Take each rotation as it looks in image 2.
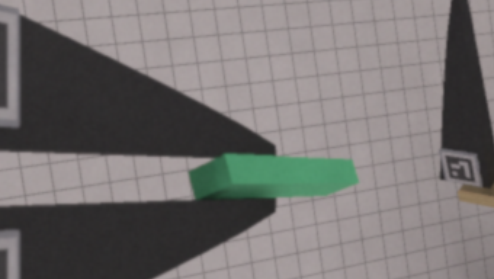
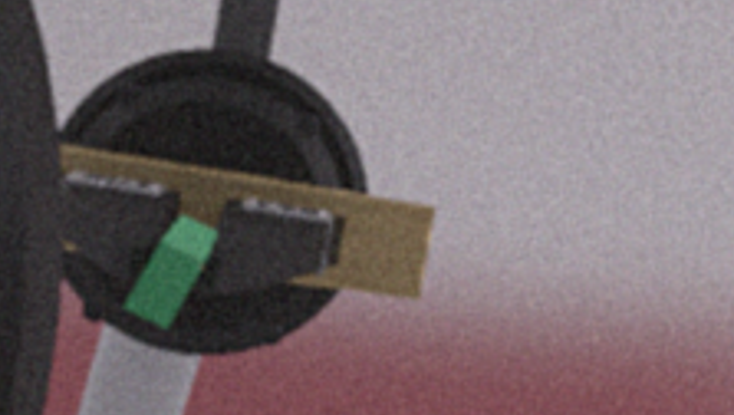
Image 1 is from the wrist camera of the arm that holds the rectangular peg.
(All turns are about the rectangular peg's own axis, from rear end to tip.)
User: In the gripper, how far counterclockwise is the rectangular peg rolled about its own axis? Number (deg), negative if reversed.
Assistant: -19
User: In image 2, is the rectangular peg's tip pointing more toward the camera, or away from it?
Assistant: toward
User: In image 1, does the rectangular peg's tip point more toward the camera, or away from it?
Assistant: away
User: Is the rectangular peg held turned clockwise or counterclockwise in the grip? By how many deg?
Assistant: clockwise, 19°
